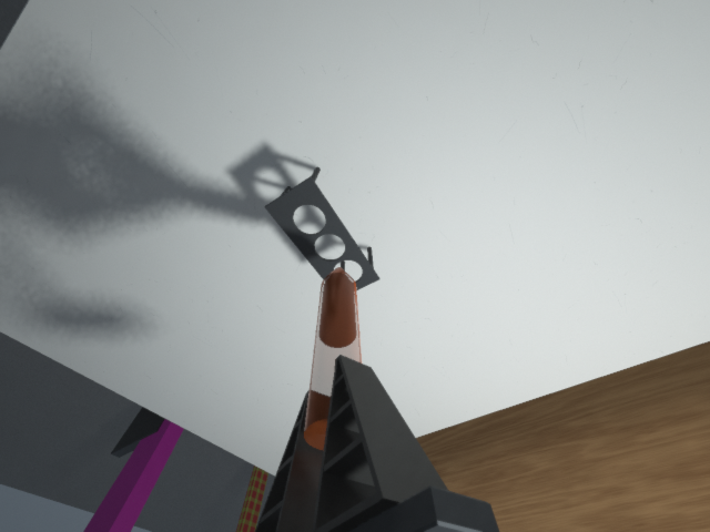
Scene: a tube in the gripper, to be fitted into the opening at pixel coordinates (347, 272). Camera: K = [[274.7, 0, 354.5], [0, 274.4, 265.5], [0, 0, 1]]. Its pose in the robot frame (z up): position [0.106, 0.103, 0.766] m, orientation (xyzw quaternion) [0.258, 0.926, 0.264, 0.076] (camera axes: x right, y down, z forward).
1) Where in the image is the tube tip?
(339, 270)
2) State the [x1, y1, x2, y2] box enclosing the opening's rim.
[333, 260, 362, 284]
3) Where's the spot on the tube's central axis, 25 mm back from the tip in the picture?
(338, 288)
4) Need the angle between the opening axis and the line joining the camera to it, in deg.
33
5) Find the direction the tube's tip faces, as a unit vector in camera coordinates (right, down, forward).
[-0.04, -0.52, 0.85]
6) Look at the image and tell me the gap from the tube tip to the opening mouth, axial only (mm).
22.8
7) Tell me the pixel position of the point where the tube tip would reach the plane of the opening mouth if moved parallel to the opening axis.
(340, 256)
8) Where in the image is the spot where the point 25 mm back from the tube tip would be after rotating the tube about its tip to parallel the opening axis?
(337, 289)
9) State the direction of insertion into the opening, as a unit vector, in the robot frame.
[0.00, 0.00, -1.00]
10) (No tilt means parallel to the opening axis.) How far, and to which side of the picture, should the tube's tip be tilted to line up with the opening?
2° to the right
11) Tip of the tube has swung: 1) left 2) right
1
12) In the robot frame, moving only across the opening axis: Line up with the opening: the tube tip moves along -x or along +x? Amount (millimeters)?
3.3 mm +x
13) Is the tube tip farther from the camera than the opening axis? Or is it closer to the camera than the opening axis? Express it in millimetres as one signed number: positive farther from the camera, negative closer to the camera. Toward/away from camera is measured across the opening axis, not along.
-16.5
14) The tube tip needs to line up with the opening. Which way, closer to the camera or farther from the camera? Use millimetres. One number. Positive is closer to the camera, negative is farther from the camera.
-16.5
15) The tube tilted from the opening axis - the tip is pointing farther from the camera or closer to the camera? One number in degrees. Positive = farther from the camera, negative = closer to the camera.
1
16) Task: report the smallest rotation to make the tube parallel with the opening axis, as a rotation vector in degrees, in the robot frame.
[1, 3, 0]
